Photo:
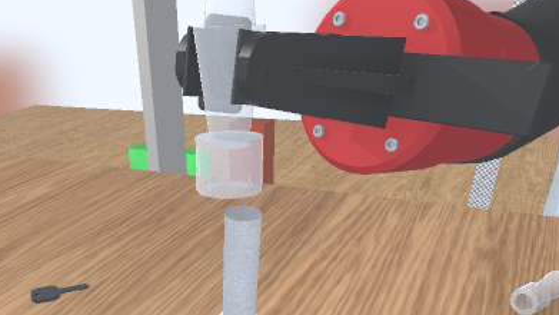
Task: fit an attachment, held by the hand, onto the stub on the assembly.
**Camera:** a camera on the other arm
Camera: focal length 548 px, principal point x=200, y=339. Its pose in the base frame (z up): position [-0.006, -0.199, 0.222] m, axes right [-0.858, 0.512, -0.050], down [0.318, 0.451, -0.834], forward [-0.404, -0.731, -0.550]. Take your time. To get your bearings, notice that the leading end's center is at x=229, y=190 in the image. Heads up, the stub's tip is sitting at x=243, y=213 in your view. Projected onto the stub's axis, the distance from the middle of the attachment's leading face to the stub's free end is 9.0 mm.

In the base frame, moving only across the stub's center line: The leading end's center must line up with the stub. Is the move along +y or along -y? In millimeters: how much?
+y, 0.7 mm

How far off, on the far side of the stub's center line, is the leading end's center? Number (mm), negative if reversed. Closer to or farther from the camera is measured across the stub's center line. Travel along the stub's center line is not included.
-2.5

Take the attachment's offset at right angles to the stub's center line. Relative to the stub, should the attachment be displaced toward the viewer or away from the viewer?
Away from the viewer

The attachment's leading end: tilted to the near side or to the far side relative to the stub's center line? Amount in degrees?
Near side, 7 degrees

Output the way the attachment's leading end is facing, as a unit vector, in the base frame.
[0.05, 0.04, -1.00]

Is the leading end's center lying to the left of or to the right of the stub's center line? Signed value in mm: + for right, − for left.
-4.9

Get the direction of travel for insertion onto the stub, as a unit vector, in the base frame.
[0.00, -0.08, -1.00]

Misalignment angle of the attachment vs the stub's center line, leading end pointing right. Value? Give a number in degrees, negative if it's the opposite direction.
1
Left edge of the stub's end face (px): x=224, y=212
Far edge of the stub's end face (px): x=243, y=205
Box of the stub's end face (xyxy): [224, 205, 261, 221]
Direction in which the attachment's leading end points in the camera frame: [0.03, 0.87, 0.50]
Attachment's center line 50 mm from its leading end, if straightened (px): x=233, y=12
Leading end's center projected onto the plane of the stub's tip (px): x=228, y=215
